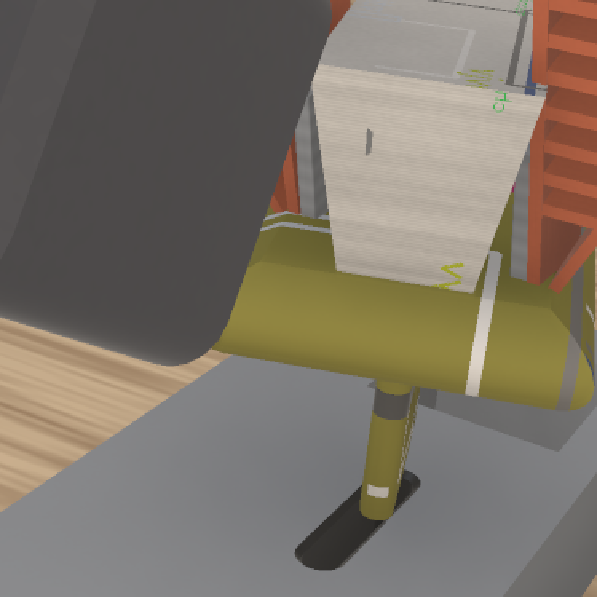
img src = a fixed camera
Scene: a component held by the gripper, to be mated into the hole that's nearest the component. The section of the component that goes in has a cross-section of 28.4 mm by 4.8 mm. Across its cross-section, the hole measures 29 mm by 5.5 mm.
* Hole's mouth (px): (360,516)
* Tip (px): (387,471)
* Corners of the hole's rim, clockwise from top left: (295,556), (387,468), (419,479), (330,570)
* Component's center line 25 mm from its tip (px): (409,316)
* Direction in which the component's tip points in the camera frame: [-0.10, 0.89, 0.44]
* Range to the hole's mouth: 20.6 cm
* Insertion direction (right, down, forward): [-0.09, 0.89, 0.45]
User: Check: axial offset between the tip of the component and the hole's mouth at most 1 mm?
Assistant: No
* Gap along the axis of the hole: 4.6 mm
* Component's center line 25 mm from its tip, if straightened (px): (408,316)
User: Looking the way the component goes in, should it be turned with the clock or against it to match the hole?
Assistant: With it
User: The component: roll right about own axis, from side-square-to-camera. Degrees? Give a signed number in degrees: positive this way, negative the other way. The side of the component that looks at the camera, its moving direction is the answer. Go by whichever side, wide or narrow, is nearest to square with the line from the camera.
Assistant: -4
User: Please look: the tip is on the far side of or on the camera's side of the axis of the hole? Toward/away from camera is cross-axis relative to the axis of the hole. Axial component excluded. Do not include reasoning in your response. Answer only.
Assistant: Far side
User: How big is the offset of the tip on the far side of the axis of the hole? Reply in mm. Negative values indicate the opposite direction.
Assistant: 5.8
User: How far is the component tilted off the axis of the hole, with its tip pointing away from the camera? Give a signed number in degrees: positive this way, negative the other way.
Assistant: 0
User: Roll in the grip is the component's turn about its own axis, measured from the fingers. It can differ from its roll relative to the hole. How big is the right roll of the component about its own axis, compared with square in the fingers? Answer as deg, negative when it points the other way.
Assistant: 18
